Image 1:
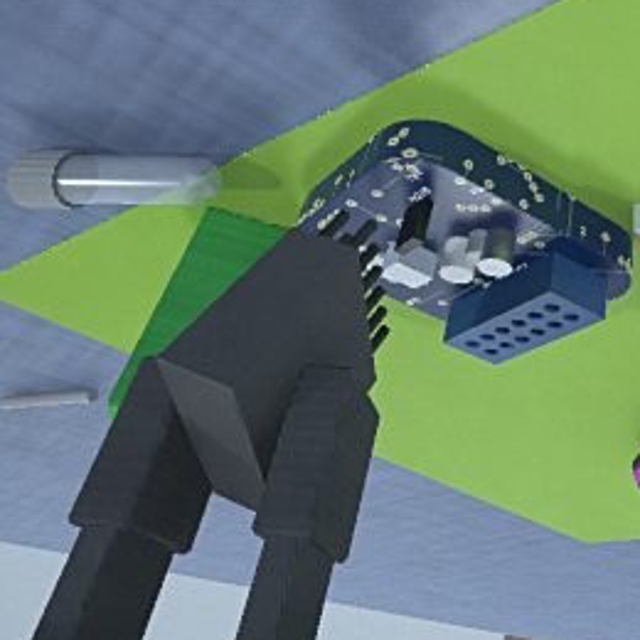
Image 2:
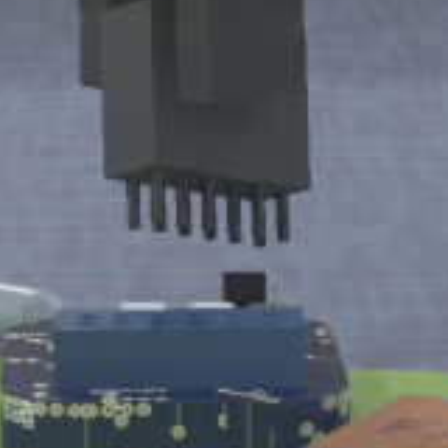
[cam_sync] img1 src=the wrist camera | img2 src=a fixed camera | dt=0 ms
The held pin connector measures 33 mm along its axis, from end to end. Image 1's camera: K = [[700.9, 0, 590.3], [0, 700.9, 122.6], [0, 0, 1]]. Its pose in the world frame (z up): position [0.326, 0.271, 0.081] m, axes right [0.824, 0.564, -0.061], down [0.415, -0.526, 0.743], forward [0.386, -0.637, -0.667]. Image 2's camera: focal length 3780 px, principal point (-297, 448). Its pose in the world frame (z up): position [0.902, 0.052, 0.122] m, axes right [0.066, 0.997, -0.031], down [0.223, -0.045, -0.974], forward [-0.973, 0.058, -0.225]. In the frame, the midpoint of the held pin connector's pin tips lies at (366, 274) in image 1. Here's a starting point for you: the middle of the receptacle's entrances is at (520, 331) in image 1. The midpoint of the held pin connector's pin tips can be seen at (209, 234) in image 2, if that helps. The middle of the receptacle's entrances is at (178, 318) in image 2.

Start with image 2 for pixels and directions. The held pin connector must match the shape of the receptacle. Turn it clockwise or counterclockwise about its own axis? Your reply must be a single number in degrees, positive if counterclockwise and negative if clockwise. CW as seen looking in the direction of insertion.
-41
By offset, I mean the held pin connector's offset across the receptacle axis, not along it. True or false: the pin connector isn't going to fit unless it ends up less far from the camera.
True
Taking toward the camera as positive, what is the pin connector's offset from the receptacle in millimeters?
-37.4 mm
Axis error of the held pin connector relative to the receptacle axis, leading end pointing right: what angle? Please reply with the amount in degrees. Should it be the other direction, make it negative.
1
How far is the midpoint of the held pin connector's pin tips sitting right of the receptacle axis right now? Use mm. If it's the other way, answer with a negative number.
4.4
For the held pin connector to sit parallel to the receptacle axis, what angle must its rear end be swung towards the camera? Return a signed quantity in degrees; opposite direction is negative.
21
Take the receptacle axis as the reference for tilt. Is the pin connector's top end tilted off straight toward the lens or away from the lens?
Away from the lens, 21 degrees.
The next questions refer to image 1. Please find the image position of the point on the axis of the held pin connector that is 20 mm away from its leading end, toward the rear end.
(286, 369)
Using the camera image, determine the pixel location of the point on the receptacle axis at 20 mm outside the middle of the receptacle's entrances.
(506, 433)
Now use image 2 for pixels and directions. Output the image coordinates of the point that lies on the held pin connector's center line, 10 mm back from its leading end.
(207, 168)
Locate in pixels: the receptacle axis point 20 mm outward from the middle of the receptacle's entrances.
(178, 177)
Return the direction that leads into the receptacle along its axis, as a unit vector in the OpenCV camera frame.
[0.03, 0.97, 0.23]
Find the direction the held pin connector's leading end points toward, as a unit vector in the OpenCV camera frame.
[0.01, 0.99, -0.14]
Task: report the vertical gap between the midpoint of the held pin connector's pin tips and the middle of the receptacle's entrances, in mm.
5.3
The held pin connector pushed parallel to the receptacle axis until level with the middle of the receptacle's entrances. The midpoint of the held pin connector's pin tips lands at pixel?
(209, 269)
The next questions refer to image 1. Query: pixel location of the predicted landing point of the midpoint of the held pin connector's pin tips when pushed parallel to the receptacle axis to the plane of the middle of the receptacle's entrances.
(374, 247)
